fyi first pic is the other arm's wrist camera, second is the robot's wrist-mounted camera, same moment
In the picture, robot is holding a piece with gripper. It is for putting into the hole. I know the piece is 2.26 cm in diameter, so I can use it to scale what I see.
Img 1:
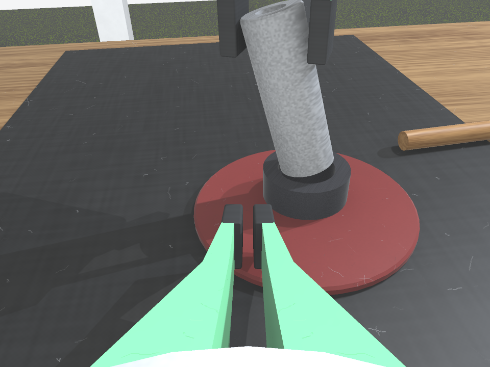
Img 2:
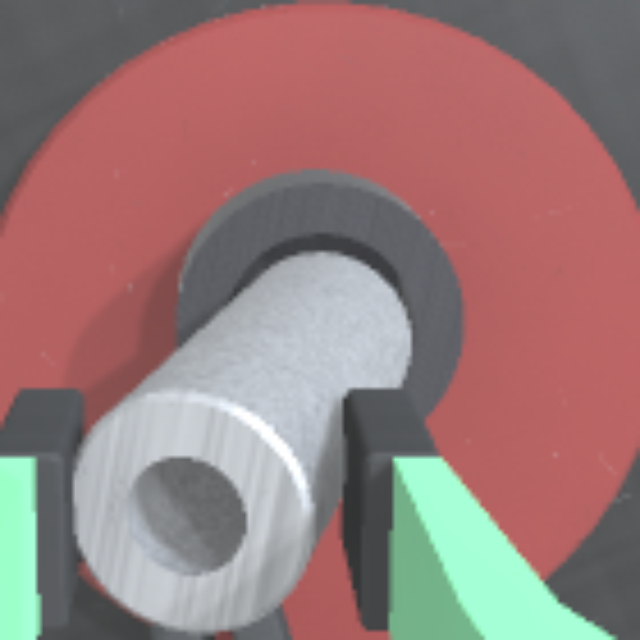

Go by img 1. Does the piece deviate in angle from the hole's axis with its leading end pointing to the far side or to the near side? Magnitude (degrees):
Near side, 1°
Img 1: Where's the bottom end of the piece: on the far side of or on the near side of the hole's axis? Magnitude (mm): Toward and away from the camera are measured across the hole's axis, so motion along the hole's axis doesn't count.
Near side, 1 mm
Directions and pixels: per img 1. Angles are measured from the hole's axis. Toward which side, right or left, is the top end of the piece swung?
left
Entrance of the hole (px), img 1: [306, 167]
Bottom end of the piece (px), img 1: [306, 162]
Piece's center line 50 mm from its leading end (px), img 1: [278, 43]
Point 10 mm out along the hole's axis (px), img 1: [308, 146]
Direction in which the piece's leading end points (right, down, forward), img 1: [0.27, 0.82, 0.50]
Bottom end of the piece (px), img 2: [322, 340]
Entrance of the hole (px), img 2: [320, 327]
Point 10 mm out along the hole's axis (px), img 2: [325, 346]
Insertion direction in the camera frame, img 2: [0.00, -0.22, 0.98]
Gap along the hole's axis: 3 mm
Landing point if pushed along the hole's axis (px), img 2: [320, 334]
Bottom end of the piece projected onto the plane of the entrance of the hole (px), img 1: [306, 168]
